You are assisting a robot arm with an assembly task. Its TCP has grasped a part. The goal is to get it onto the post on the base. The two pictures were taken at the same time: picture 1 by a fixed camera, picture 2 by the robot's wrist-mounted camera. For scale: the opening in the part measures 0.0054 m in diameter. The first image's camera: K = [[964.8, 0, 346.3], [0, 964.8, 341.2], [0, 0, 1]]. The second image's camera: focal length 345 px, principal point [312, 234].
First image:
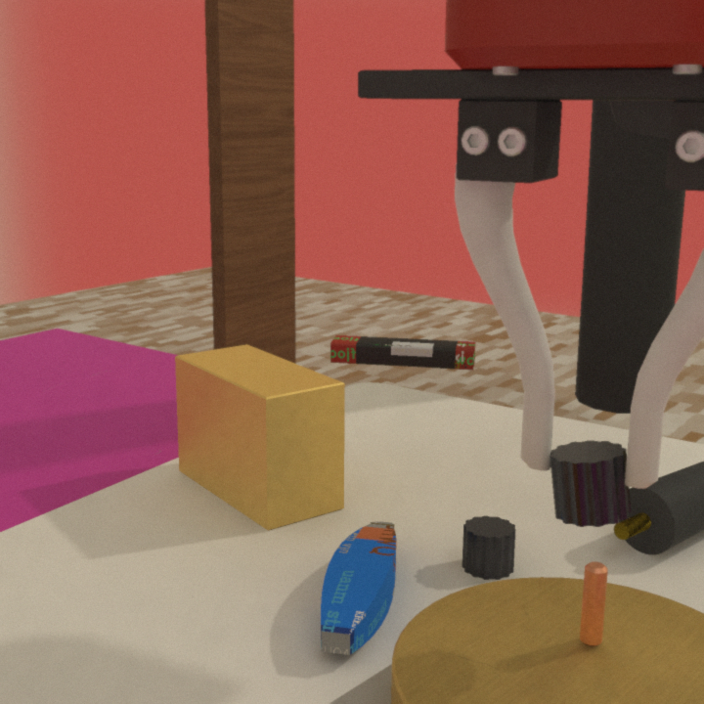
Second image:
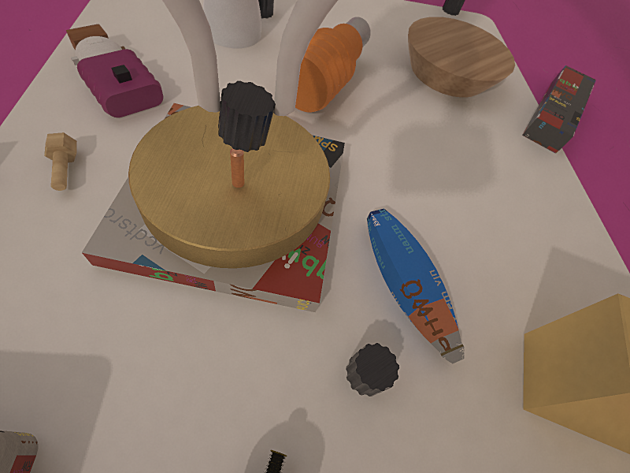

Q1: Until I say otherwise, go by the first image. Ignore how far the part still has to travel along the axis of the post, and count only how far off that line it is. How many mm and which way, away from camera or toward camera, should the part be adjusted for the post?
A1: 3.5 mm toward the camera.
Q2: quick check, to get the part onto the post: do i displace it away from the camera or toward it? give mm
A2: toward the camera, 3.5 mm
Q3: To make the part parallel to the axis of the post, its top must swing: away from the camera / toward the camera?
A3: toward
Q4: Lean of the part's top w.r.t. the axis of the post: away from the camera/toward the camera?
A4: away
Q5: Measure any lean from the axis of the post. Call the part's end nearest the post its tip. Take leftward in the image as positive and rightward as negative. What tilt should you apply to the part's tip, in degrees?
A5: 8°
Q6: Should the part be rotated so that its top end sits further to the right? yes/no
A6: yes
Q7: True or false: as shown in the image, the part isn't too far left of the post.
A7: False
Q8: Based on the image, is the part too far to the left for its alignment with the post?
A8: Yes
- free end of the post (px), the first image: [596, 565]
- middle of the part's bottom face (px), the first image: [592, 513]
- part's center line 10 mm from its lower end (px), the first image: [588, 471]
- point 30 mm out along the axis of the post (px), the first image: [606, 440]
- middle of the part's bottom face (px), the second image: [242, 133]
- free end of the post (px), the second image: [236, 150]
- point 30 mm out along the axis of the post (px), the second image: [233, 78]
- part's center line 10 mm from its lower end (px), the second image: [247, 110]
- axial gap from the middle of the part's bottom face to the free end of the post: 11.0 mm
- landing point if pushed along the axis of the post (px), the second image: [243, 156]
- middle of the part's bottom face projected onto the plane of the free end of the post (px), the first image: [589, 557]
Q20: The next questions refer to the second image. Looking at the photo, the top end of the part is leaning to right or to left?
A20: right
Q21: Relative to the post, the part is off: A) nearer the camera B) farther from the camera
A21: A
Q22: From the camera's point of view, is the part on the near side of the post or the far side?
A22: The near side.
